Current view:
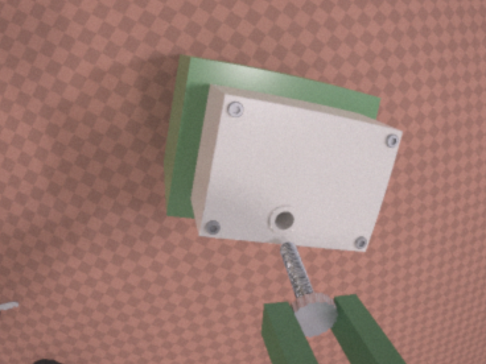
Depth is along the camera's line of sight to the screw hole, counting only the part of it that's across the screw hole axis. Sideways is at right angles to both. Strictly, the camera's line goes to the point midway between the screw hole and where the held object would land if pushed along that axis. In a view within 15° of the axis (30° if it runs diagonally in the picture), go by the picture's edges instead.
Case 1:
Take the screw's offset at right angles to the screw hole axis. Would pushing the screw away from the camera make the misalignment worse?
Yes
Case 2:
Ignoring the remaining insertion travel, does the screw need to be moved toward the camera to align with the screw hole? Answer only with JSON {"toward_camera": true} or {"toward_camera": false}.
{"toward_camera": true}
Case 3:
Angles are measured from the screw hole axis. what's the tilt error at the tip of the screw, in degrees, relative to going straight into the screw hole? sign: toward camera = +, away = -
+3°
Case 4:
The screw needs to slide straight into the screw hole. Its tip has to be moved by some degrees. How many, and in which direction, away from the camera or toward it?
3 degrees, away from the camera.
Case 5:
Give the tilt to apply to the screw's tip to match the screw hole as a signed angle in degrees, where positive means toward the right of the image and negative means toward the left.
-7°
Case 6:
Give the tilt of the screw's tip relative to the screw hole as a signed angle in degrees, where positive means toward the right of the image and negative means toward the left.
+7°
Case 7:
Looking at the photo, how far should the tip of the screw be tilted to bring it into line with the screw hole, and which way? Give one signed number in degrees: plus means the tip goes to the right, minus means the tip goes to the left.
-7°
